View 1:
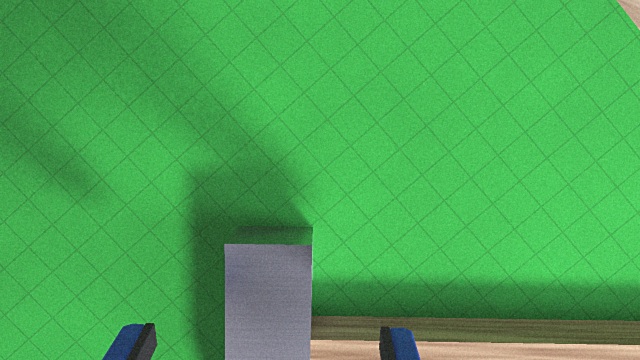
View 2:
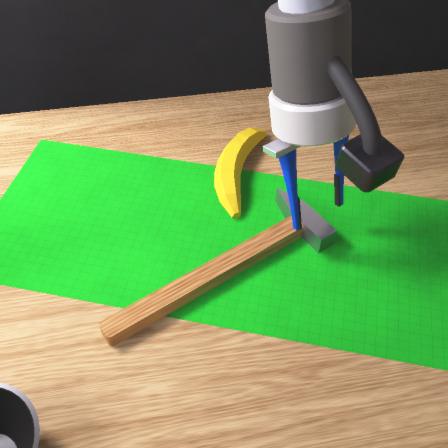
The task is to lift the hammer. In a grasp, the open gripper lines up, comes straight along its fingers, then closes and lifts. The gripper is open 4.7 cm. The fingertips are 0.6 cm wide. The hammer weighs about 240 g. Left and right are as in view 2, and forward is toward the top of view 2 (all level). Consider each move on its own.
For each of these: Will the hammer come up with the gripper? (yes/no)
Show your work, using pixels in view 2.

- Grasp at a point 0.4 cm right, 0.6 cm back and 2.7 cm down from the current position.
Open fingertips: [301, 250] and [337, 228]
Their height above the table: 0.7 cm
Way in: clear.
The fingers overlap it by 1.5 cm from their tips.
Width at the pads: 1.9 cm
Once gripped, the pads press on it head-on.
Weight: about 240 g
Center of mass: [292, 229]
The pads can hold that.
Answer: yes

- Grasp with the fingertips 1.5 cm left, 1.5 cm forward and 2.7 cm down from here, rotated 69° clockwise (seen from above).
Open fingertips: [278, 214] and [319, 233]
Their height above the table: 0.7 cm
Way in: a finger hits the hammer at [325, 220].
Answer: no
